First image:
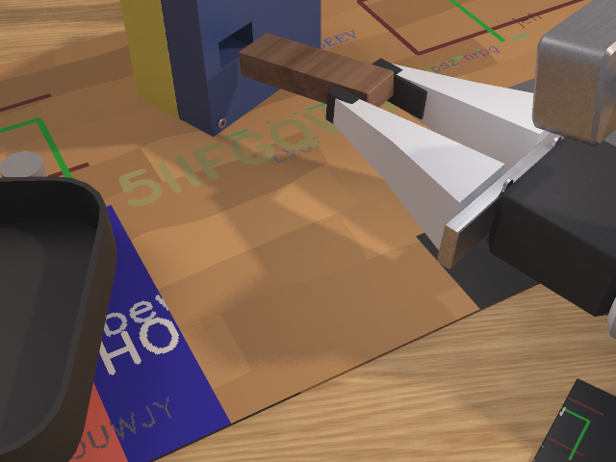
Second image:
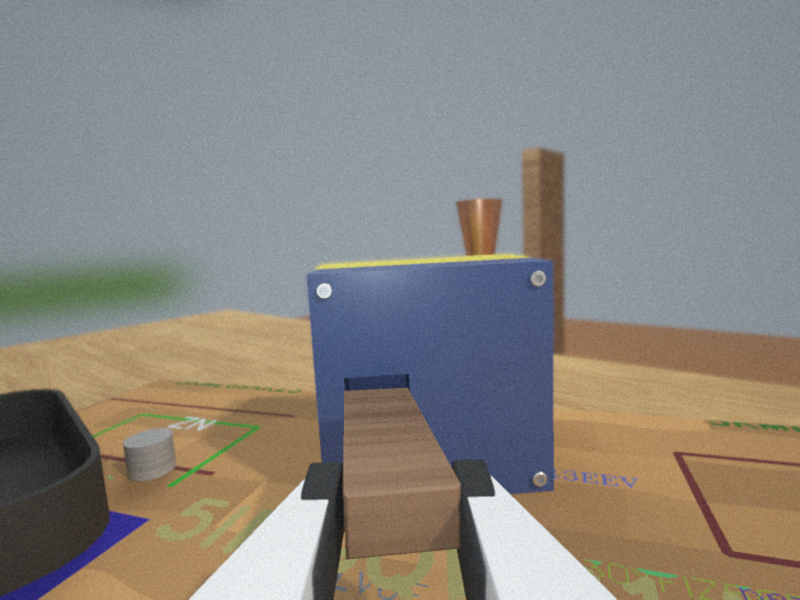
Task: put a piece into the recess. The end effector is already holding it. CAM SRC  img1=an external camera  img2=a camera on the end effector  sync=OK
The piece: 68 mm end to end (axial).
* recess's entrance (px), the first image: [236, 45]
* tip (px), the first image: [252, 53]
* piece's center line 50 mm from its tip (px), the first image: [345, 83]
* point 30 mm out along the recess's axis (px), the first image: [286, 68]
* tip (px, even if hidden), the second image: [376, 407]
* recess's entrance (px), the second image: [377, 395]
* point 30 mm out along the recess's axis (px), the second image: [378, 432]
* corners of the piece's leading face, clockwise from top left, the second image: [345, 392], [405, 389], [406, 421], [346, 425]
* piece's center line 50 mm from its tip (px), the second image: [393, 477]
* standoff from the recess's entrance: 10.5 mm
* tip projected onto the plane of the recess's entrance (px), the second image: [376, 395]
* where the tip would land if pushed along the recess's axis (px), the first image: [235, 45]
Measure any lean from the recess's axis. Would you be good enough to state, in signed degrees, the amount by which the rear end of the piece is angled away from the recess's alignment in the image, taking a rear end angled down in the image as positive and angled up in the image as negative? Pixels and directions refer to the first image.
-6°
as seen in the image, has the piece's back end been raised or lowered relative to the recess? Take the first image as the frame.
it's been raised.
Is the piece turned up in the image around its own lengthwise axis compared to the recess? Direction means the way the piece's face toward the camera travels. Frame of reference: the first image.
yes
